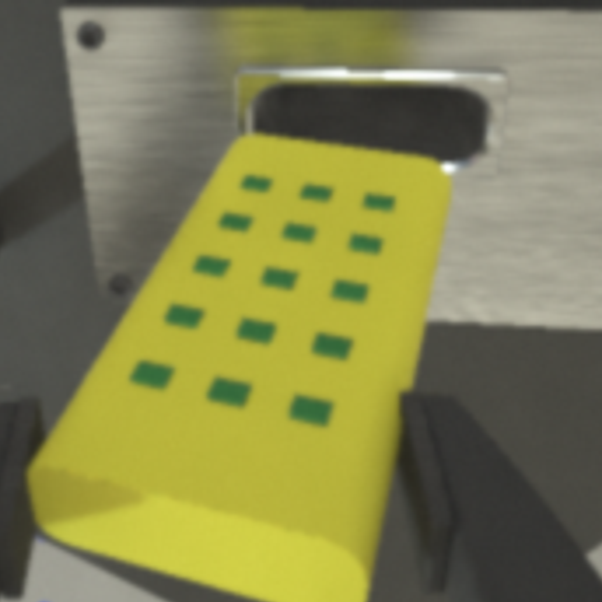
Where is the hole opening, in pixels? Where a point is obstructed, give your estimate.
[367, 127]
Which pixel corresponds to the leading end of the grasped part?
[336, 177]
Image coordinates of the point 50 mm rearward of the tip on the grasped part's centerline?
[262, 355]
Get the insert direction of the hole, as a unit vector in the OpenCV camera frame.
[0.14, -0.50, 0.86]
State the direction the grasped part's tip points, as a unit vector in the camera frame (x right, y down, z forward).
[0.32, -0.49, 0.81]
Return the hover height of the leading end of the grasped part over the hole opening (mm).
8.9 mm
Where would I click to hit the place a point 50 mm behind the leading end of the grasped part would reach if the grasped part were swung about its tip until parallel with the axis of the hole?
[328, 361]
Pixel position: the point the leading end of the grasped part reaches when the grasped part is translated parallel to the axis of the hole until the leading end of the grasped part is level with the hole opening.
[337, 154]
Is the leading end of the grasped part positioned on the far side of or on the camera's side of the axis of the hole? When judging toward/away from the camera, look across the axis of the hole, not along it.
Far side
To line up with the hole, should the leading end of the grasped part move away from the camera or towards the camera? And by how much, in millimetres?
Towards, 6.1 mm
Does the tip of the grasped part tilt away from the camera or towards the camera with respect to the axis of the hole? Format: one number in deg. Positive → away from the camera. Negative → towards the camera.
0
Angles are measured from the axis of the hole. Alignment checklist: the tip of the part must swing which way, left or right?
left
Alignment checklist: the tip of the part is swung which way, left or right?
right
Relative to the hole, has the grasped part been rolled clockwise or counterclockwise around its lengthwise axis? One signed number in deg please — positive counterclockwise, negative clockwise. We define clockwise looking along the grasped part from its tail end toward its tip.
-1
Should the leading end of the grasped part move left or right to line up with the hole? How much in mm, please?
Right, 5.7 mm
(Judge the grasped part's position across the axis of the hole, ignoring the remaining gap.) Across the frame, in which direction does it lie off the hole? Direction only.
left
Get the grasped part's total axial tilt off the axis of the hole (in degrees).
11°
